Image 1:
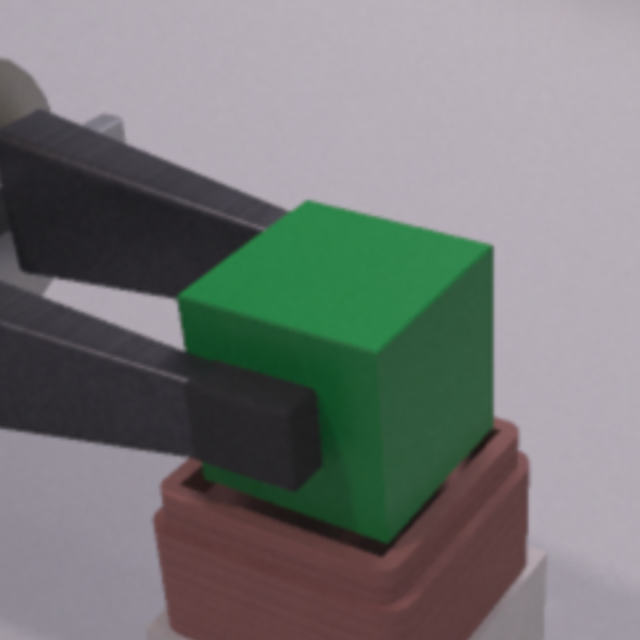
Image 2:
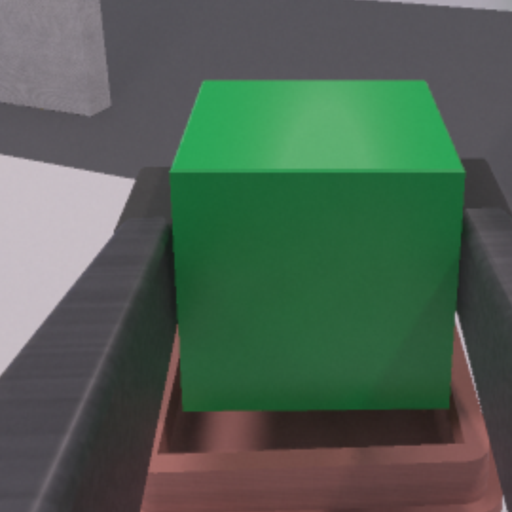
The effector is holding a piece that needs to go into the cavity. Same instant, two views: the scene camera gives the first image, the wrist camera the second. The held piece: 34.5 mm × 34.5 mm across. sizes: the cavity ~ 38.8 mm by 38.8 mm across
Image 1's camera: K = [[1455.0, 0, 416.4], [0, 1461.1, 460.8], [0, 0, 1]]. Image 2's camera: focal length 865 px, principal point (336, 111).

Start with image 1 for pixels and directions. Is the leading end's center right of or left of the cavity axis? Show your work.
Leading end at (352, 452), cavity at (343, 456)
Gap along the axis ≈ 2.0 mm
Pushed straight in, it lands at (352, 463)
Its miss has a component of 9.0 px right
Scale that way ≈ 6.05 px/mm
Offset = 9.0 / 6.05 = 1.5 mm
So: right
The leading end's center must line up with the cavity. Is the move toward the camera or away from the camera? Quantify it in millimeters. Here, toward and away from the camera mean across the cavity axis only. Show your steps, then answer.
Image 1: leading end at (352, 452), cavity at (343, 456)
Image 2: leading end at (315, 334), cavity at (310, 355)
Let g be the gap along the axis, d the offset away from image 1's camera, and s the offset to the right in image 1
s ≈ 1.5 mm
In image 1 it looks 0.6 mm out along the axis: 0.82 g + 0.58 d = 0.6
In image 2 it looks 3.0 mm out along the axis: 0.81 g - 0.32 d + 0.48 s = 3.0
Solving: g = 2.1 mm, d = -1.9 mm
So: 1.9 mm away
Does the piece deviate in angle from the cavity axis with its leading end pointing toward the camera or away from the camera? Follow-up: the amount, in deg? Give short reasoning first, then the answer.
Leading end at (352, 452)
30 mm back along its center line: (339, 293)
If it were straight, that would be at (343, 291)
The difference has a component of 2.3 px toward the camera
At about 3.2 px/mm, that's 2.3 / 3.2 = 0.7 mm
Its tail end leans asin(0.7 / 30) = 1° that way, so its leading end points away from the camera
So: 1° away
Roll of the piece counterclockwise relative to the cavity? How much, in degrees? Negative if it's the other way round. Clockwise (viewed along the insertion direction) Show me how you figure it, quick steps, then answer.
Across its leading end, its midline runs from (266, 424) to (444, 482)
Matched to the cavity, that would run from (266, 424) to (444, 482)
So it's rolled about 0°
So: 0
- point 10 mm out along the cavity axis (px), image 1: (340, 406)
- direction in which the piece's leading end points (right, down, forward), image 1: [0.04, 0.80, 0.60]
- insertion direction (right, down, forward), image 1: [0.02, 0.81, 0.58]
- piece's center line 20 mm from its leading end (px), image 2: (315, 213)
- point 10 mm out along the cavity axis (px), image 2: (309, 296)
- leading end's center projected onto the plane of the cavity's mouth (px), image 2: (315, 346)
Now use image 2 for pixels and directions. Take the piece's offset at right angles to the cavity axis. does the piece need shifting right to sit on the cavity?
no
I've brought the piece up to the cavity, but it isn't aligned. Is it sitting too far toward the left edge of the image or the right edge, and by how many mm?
The right edge, 0.7 mm
